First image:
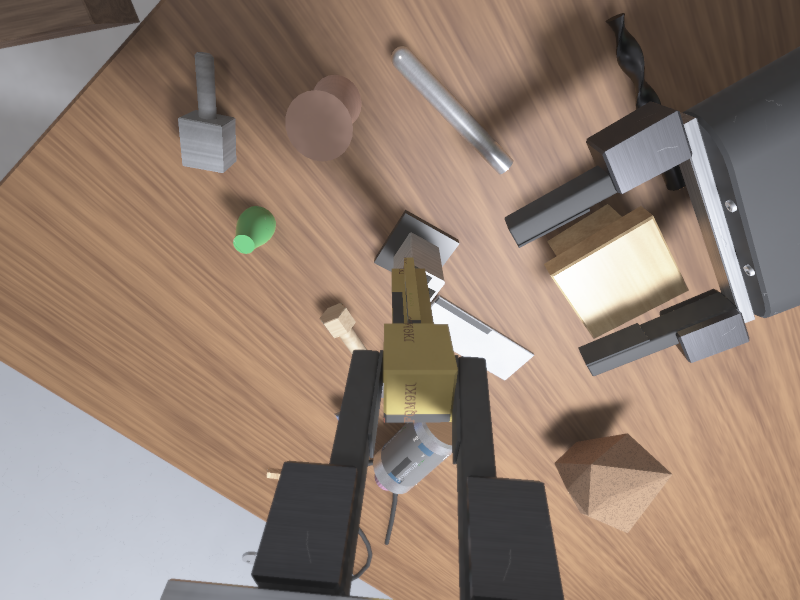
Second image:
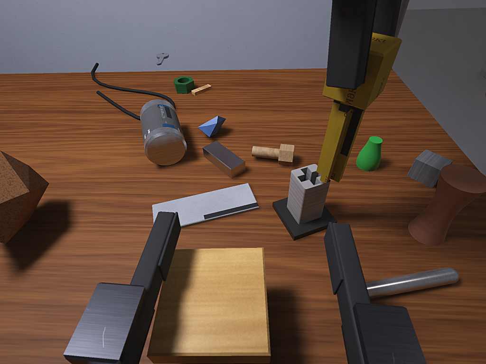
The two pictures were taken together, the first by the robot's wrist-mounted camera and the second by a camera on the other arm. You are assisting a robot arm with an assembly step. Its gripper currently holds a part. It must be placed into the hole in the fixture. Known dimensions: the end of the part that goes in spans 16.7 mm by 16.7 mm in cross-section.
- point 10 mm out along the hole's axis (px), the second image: [312, 165]
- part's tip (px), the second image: [328, 176]

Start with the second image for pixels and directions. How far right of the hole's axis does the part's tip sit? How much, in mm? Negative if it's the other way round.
11.8

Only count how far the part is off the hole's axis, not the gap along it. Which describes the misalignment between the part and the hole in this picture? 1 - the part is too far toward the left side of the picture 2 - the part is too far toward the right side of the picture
2
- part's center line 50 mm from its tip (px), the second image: [347, 112]
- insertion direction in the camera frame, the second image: [0.04, 0.72, 0.69]
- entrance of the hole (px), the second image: [310, 175]
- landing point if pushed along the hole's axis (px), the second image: [328, 177]
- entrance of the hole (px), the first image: [418, 287]

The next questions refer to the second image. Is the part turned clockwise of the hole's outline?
No.

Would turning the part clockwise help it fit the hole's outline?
Yes.

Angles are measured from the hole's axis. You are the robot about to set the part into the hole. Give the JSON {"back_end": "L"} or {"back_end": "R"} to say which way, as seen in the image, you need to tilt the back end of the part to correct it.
{"back_end": "L"}

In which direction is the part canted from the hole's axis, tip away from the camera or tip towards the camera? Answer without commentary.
away
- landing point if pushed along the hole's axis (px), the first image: [408, 270]
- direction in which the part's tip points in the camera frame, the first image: [-0.02, -0.52, 0.85]
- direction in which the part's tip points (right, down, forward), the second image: [0.02, 0.69, 0.72]
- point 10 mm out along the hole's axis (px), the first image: [419, 298]
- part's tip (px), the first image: [408, 271]

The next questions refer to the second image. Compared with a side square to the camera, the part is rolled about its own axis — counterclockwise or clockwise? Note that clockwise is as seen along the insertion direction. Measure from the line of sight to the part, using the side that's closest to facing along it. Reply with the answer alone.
clockwise
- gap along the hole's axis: 1.5 mm
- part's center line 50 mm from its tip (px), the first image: [413, 330]
